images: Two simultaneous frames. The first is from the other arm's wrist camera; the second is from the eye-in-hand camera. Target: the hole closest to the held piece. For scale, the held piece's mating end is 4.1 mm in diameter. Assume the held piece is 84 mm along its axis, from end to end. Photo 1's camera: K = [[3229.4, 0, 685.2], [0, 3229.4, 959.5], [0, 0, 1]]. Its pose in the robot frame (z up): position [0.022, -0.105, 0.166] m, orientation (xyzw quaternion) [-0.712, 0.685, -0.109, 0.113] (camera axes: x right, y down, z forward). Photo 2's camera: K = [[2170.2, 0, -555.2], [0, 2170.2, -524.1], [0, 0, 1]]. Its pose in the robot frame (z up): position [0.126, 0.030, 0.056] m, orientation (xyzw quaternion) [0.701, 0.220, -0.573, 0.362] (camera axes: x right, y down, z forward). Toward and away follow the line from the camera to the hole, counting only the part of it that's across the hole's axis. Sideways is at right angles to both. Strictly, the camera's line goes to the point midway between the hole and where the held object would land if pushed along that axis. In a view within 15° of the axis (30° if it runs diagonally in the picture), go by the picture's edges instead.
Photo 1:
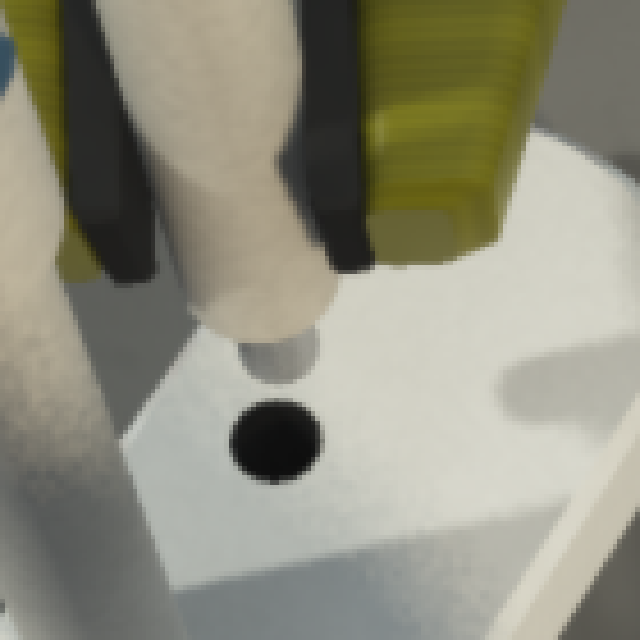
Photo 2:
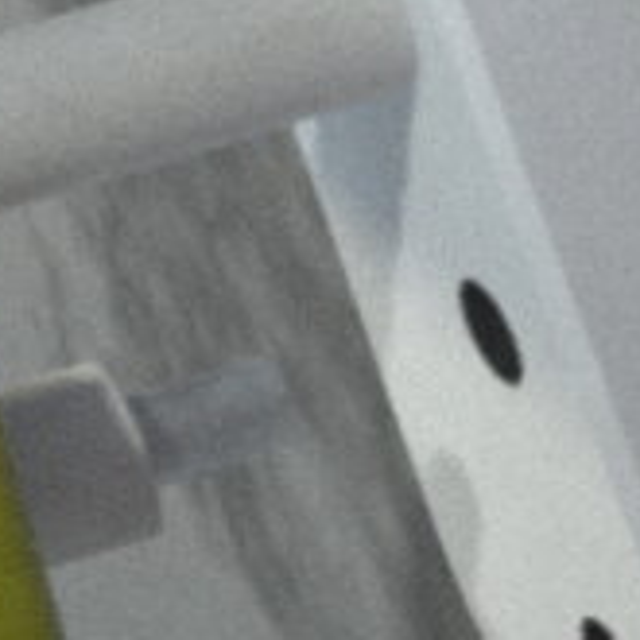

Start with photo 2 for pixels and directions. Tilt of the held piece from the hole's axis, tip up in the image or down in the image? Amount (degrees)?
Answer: 0°

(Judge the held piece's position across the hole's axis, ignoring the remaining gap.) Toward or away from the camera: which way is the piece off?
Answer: Away from the camera

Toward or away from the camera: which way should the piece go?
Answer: Toward the camera
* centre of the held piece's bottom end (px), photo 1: (279, 350)
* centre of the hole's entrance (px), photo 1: (276, 441)
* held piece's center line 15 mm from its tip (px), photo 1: (240, 192)
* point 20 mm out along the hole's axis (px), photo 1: (226, 247)
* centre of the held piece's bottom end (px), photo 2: (277, 399)
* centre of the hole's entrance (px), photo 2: (490, 332)
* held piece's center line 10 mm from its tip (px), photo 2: (82, 460)
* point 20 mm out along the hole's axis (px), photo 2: (97, 454)
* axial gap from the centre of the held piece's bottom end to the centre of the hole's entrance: 10.5 mm
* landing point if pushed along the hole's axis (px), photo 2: (479, 337)
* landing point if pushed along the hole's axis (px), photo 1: (302, 446)
